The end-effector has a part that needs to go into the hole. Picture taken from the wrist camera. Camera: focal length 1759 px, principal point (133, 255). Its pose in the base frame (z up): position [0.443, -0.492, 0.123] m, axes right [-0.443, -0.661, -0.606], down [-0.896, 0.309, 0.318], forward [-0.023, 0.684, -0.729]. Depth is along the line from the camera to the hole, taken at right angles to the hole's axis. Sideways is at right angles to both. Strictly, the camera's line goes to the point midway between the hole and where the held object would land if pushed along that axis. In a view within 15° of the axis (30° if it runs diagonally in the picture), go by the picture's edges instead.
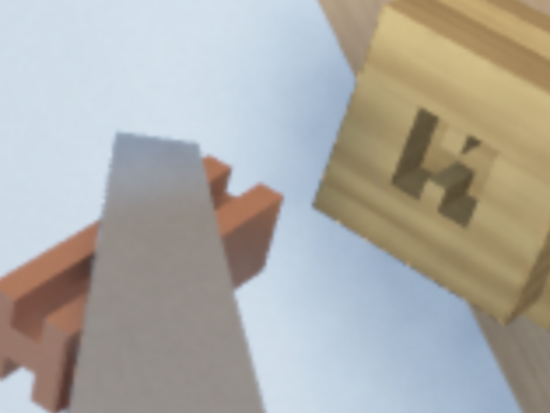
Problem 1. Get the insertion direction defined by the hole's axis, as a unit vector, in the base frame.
[0.00, 0.00, -1.00]

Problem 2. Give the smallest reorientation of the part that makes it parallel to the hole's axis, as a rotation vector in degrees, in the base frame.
[2, 3, 0]

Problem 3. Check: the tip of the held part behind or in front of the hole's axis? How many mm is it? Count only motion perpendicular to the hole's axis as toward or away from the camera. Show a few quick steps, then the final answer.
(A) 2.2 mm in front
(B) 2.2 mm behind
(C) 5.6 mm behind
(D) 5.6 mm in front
Tip at (238, 211), hole at (443, 168)
Gap along the axis ≈ 20.4 mm
Pushed straight in, it lands at (366, 142)
Its miss has a component of 53.8 px away from the viewer
Scale that way ≈ 9.55 px/mm
Offset = 53.8 / 9.55 = 5.6 mm
Final answer: C

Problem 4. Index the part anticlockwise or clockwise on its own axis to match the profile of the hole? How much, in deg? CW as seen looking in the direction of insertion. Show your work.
Across its tip, its midline runs from (201, 190) to (275, 232)
Matched to the hole, that would run from (202, 189) to (275, 233)
So it's rolled about 2° anticlockwise
Final answer: clockwise, 2 degrees

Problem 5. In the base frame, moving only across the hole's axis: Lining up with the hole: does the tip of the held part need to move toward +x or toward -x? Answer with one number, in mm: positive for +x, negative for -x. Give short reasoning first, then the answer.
Move toward the bottom of the picture ≈ 5.2 mm, along [-1.00, -0.07, 0.00]
Move away from the viewer ≈ -5.6 mm, along [-0.07, 1.00, 0.00]
x: 5.2 × -1.0 + -5.6 × -0.07 = -4.8 mm
Final answer: -4.8

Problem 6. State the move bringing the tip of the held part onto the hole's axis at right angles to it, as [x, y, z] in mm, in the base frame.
[-4.8, -6.0, 0.0]

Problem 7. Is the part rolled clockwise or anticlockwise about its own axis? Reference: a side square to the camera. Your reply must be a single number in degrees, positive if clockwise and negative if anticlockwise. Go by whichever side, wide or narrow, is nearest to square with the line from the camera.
-35

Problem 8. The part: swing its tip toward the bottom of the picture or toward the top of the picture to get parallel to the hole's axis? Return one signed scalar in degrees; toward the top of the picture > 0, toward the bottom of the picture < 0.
-3

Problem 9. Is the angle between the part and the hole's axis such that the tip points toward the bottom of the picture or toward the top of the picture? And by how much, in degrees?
up, 3 degrees

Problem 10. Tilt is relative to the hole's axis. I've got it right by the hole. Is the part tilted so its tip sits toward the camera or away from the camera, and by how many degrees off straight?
Tip toward the camera, 2°

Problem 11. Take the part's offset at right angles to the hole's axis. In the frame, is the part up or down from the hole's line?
It's up from the line in the frame.
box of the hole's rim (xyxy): [390, 111, 498, 224]
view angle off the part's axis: 41 degrees
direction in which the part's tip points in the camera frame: [0.60, -0.38, 0.71]
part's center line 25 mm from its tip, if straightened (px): (38, 317)
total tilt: 4 degrees
